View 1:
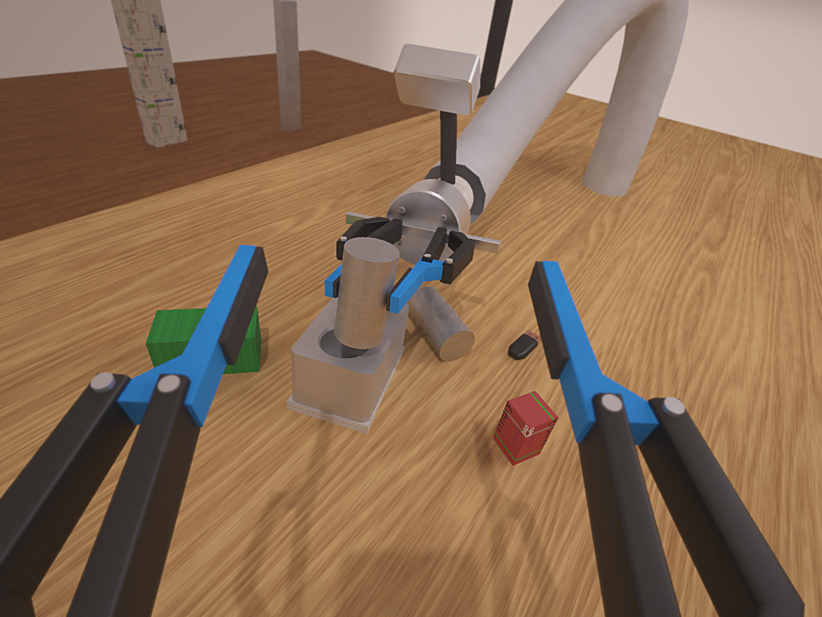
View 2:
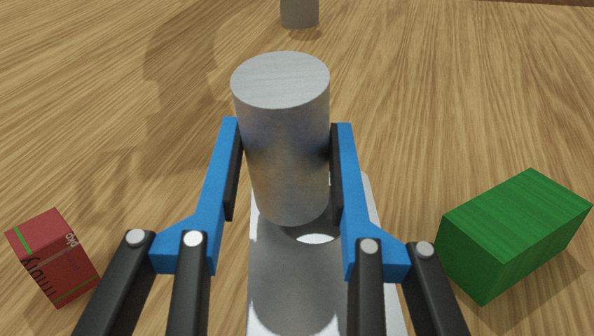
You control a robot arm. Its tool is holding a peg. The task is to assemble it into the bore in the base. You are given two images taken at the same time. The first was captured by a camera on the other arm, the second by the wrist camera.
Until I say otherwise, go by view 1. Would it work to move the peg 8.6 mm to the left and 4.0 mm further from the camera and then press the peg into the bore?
Not yet. Tilt the peg's tail end 3 degrees to the left, pivoting on its tip. Then make that move, and guide it straight in.
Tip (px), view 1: (359, 333)
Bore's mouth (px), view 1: (345, 340)
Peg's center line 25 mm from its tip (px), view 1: (364, 300)
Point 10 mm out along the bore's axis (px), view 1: (345, 328)
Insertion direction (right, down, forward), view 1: [-0.14, 0.82, 0.55]
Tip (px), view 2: (292, 195)
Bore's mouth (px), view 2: (314, 211)
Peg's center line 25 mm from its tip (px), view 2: (287, 154)
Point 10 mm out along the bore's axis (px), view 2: (314, 196)
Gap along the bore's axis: 10.0 mm
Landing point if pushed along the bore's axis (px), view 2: (292, 210)
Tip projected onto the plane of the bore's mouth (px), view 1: (357, 345)

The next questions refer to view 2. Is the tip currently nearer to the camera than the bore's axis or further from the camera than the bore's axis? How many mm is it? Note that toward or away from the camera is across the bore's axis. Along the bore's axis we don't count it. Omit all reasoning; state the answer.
0.6 mm further
